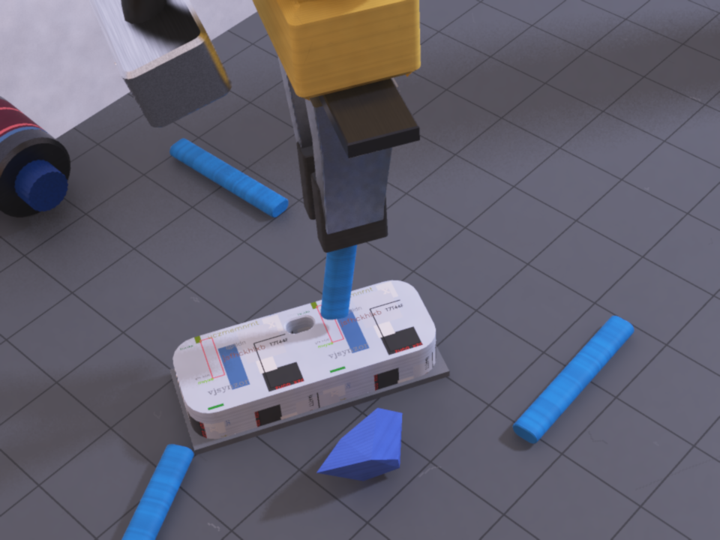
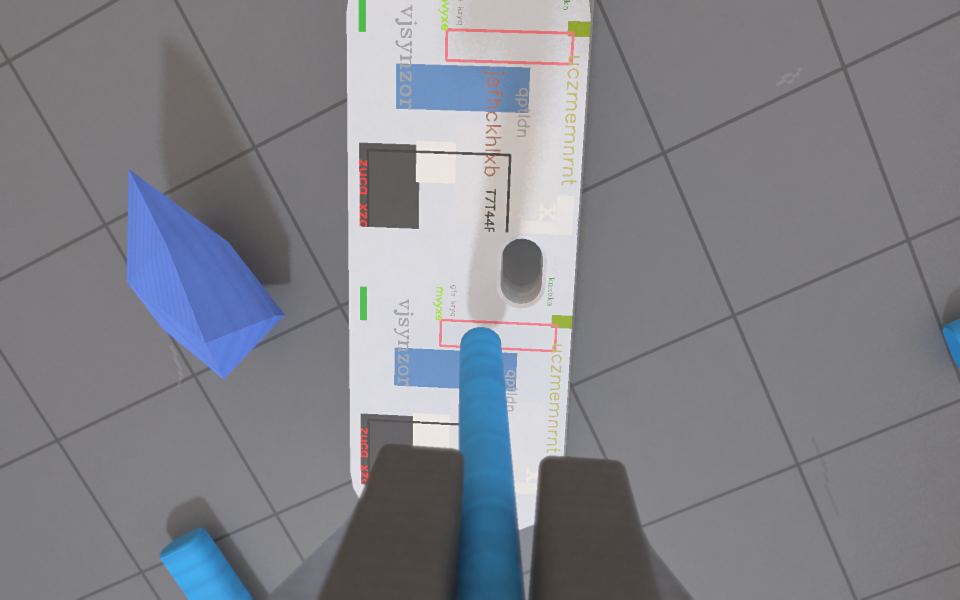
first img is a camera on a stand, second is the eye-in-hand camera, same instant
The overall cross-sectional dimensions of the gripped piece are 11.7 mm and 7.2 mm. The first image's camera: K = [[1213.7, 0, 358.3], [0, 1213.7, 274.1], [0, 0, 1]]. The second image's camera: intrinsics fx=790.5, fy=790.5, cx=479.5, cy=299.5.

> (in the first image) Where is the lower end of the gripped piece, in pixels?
x=334, y=314
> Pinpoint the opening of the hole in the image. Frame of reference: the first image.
x=299, y=324
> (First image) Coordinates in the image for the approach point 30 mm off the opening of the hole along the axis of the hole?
x=292, y=274
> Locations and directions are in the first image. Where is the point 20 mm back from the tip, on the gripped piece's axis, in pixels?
x=338, y=276
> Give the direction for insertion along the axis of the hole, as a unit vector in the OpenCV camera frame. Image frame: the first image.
[0.06, 0.68, 0.73]
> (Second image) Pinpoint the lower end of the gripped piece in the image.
x=480, y=355
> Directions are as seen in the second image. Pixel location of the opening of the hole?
x=521, y=272
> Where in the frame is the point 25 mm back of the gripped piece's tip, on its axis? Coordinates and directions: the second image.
x=483, y=439
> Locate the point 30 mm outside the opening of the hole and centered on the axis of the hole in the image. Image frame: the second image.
x=520, y=315
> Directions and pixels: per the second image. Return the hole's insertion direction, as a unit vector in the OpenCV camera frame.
[0.06, -0.24, 0.97]
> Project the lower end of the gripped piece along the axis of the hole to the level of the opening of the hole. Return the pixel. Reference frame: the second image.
x=482, y=342
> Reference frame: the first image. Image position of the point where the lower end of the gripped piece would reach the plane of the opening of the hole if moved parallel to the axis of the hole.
x=335, y=326
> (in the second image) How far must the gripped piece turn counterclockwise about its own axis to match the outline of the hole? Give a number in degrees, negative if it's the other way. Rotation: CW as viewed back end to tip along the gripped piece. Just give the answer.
1
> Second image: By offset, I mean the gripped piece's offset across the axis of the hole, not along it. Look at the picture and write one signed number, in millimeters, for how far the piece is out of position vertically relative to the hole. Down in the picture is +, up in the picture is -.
+13 mm
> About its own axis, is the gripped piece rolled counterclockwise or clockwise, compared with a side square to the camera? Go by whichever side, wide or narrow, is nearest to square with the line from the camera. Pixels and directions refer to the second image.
Clockwise
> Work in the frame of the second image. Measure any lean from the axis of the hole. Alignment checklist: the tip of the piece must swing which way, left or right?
right
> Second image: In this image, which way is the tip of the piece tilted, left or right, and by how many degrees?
Left, 4 degrees
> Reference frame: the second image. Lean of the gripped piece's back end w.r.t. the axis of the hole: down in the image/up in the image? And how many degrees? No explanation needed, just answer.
11° down
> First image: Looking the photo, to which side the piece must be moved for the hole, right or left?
Left
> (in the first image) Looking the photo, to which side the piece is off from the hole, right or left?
Right
